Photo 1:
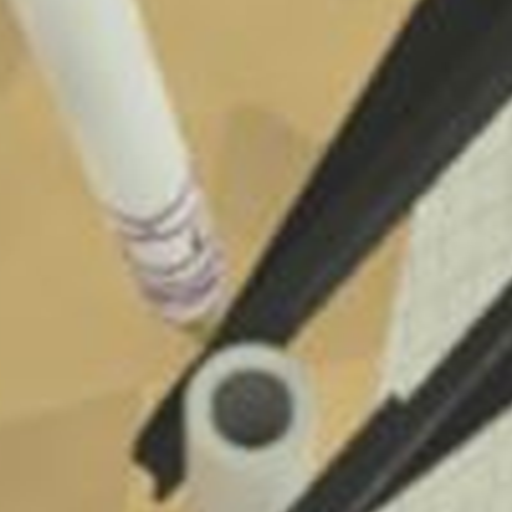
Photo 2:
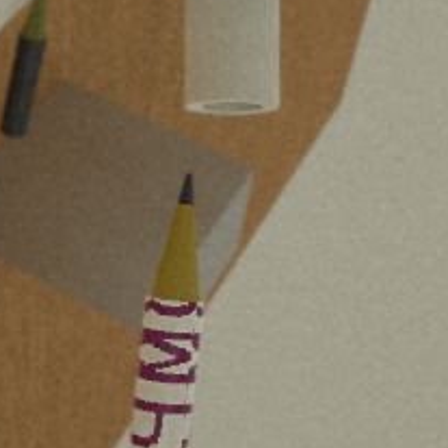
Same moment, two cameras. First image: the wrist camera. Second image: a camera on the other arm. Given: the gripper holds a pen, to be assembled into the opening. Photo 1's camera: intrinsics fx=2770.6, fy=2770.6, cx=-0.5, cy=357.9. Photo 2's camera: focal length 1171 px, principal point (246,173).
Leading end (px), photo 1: (207,343)
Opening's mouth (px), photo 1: (252,408)
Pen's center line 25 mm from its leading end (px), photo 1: (168,242)
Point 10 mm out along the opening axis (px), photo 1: (254,376)
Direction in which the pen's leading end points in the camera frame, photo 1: [0.19, 0.31, 0.93]
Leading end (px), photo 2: (189,173)
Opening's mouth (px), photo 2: (232,107)
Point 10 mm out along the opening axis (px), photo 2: (232,187)
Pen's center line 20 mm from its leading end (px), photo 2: (171,335)
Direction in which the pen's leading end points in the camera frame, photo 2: [0.11, -0.99, 0.04]
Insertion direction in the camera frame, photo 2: [0.00, -1.00, 0.10]
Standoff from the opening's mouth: 0.0082 m
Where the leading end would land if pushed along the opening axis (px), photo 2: (189,106)
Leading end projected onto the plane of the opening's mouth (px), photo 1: (207,370)
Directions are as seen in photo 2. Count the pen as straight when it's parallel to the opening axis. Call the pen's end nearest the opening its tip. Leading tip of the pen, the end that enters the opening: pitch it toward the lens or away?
Away
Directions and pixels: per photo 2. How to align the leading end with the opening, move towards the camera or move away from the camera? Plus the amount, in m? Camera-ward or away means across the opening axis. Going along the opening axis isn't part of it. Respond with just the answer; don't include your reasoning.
0.0001 m away
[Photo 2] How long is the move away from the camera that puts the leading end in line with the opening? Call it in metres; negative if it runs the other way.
0.0001
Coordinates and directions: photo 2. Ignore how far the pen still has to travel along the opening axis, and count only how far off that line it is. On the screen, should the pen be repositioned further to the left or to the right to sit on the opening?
It should be repositioned further to the right.
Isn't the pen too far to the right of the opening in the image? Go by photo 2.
No
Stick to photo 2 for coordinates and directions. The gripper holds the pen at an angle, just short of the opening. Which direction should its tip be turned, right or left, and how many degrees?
Left, 6 degrees
